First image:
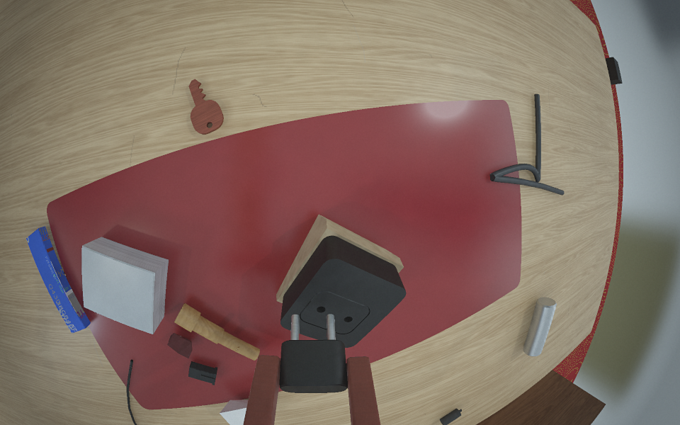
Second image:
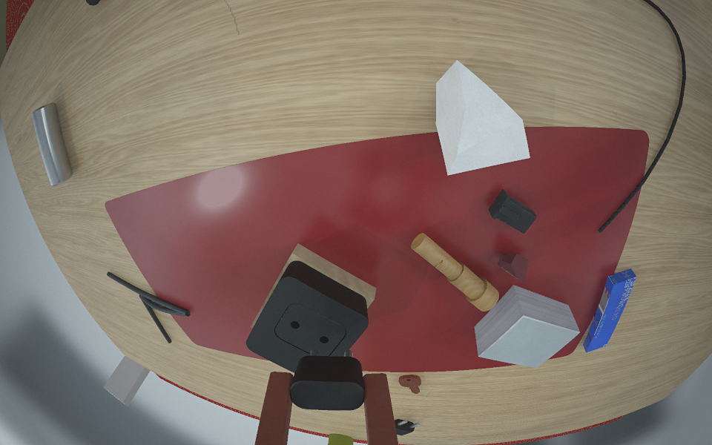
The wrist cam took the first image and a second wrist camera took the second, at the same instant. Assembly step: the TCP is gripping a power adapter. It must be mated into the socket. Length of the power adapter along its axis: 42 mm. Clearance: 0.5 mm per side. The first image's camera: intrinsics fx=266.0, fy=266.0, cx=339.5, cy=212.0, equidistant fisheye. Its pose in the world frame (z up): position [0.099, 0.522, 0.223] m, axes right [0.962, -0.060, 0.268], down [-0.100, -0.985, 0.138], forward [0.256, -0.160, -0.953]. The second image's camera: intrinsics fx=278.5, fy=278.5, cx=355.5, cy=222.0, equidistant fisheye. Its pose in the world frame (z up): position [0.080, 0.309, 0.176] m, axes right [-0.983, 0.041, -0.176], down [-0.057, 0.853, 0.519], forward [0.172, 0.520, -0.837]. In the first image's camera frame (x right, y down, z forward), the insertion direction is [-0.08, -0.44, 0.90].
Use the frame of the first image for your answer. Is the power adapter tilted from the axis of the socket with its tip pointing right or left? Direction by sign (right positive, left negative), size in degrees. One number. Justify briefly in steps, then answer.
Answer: Tip at (312, 315)
30 mm back along its center line: (313, 366)
If it were straight, that would be at (313, 361)
The difference has a component of 1.4 px left
At about 2.09 px/mm, that's 1.4 / 2.09 = 0.7 mm
Its back end leans asin(0.7 / 30) = 1° that way, so its tip points right
=> 1

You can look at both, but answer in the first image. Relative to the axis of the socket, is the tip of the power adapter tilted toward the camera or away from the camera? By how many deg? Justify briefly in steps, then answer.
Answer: If it were straight, the power adapter would be seen about 48° from end-on
It's seen about 60° from end-on
Its back end leans 60 - 48 = 12° away from the camera, so its tip points toward the camera
=> toward, 12°

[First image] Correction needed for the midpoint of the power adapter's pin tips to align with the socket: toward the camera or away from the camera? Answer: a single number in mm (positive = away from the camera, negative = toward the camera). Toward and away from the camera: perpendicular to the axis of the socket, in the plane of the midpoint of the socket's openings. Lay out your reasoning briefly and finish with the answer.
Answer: The first image: tip at (312, 315), socket at (335, 314)
The second image: tip at (331, 352), socket at (309, 332)
Let g be the gap along the axis, d the offset away from the first image's camera, and s the offset to the right in the first image
s ≈ -12.5 mm
In the first image it looks -0.6 mm out along the axis: 0.74 g + 0.67 d + 0.04 s = -0.6
In the second image it looks 8.4 mm out along the axis: 0.62 g - 0.76 d + 0.2 s = 8.4
Solving: g = 7.4 mm, d = -8.3 mm
=> 8.3

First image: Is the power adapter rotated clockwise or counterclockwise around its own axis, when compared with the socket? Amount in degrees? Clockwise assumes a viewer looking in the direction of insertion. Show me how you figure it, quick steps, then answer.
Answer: Across its tip, its midline runs from (291, 315) to (334, 315)
Matched to the socket, that would run from (293, 310) to (330, 320)
So it's rolled about 31° counterclockwise
=> counterclockwise, 31°
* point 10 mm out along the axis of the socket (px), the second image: (307, 343)
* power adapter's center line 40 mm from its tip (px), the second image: (327, 394)
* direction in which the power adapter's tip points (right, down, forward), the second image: [-0.03, -0.03, 1.00]
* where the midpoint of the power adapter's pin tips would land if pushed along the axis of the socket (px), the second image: (332, 344)
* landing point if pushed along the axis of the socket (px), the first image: (312, 306)

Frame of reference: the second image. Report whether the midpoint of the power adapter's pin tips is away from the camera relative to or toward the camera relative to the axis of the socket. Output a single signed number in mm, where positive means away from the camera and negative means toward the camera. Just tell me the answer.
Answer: 5.9

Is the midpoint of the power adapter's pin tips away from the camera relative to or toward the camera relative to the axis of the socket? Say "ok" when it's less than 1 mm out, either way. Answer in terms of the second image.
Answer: away
